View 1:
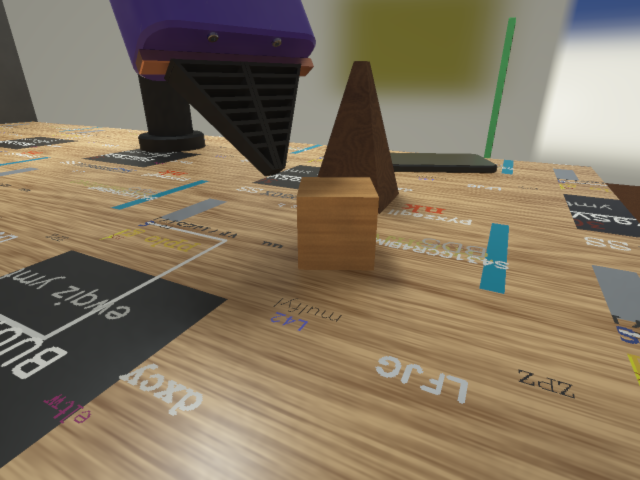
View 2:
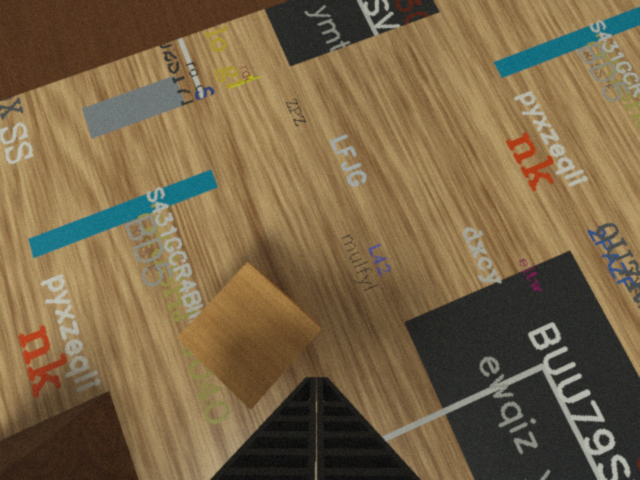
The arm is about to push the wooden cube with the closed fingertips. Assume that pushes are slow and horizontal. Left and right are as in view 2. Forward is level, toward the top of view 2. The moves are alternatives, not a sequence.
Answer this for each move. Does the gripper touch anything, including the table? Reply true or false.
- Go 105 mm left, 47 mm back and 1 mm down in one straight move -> true
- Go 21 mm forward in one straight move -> false
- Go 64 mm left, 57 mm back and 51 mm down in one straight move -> true
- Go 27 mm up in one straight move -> false
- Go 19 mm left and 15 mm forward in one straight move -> false
